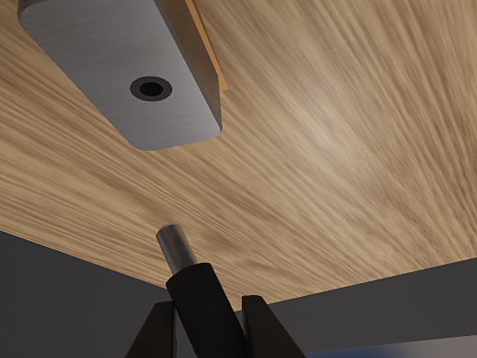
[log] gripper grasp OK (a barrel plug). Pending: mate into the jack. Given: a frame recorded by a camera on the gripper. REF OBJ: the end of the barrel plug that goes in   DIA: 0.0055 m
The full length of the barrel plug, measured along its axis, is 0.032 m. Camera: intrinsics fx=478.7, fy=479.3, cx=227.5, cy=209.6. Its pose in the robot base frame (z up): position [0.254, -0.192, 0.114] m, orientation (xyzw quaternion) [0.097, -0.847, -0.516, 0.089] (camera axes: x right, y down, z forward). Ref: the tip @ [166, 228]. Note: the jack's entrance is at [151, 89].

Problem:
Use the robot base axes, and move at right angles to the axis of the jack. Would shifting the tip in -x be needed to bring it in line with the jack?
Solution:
No
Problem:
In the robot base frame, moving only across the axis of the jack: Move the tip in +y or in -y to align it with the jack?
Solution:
+y
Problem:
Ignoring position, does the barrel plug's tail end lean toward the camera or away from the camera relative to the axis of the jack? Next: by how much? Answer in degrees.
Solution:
6° toward
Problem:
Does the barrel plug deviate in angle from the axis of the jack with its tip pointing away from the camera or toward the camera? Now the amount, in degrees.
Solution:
6° away
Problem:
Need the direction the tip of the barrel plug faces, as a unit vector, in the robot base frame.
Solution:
[0.38, 0.07, -0.92]
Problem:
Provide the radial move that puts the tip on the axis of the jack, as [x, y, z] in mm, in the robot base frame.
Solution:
[1.1, 11.6, -1.0]
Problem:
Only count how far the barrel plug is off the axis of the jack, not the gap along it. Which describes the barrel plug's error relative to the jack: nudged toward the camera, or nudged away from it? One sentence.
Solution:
It's nudged toward the camera.
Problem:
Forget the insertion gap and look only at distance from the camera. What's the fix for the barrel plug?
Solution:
Move it away from the camera.
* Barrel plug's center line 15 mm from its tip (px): [197, 293]
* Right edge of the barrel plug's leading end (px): [175, 225]
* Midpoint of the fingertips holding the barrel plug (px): [208, 304]
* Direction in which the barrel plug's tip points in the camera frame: [-0.43, -0.82, 0.39]
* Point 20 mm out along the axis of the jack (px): [152, 159]
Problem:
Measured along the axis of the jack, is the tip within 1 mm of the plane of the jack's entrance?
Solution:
No
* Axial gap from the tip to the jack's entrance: 41.8 mm
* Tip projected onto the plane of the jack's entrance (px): [161, 59]
